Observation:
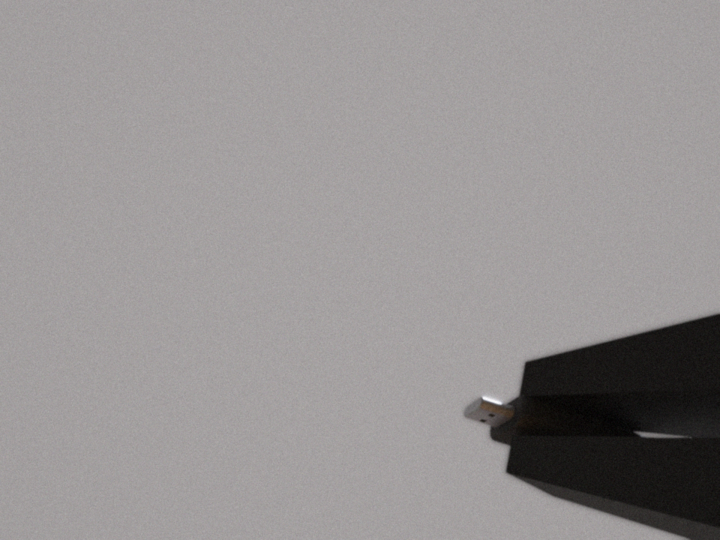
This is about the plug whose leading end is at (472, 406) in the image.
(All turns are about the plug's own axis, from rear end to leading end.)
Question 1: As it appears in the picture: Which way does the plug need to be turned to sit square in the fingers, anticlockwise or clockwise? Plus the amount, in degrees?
9° clockwise

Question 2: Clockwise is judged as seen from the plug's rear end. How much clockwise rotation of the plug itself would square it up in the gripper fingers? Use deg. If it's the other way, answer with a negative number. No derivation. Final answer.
-9

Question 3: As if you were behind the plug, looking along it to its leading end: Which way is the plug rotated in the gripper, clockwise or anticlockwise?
clockwise

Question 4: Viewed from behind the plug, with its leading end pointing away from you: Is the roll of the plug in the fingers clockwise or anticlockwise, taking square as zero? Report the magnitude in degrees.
9° clockwise
